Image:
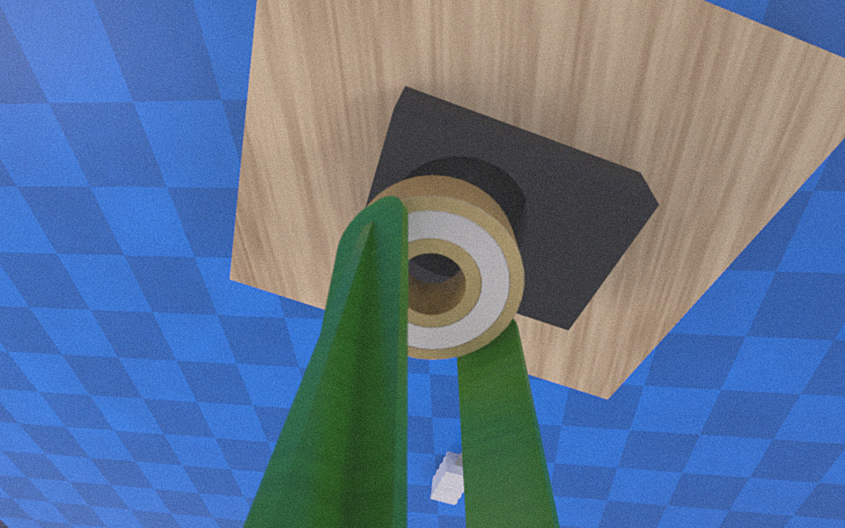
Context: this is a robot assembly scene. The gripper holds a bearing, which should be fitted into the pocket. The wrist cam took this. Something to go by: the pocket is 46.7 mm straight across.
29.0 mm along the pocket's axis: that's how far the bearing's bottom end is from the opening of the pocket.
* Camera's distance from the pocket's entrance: 16.5 cm
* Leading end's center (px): (433, 255)
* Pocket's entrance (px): (458, 222)
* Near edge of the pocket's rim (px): (468, 156)
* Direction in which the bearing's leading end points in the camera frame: [0.05, -0.44, 0.89]

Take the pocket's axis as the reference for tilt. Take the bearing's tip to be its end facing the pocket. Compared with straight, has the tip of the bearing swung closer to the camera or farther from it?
farther

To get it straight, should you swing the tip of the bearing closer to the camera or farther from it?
closer
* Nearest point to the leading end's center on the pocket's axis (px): (452, 273)

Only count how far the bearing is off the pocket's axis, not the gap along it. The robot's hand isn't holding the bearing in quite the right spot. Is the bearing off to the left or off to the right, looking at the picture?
It's off to the left.

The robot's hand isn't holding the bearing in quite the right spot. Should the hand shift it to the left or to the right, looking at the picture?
It should shift it to the right.

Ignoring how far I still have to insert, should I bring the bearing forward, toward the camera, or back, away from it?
I should bring it back.

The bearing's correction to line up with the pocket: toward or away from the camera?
Away
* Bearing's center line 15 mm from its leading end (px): (431, 279)
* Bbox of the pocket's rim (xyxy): [390, 156, 529, 277]
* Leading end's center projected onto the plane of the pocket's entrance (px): (441, 205)

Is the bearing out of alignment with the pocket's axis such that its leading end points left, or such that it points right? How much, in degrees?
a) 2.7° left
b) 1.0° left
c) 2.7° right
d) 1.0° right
a

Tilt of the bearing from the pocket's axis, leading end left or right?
Left
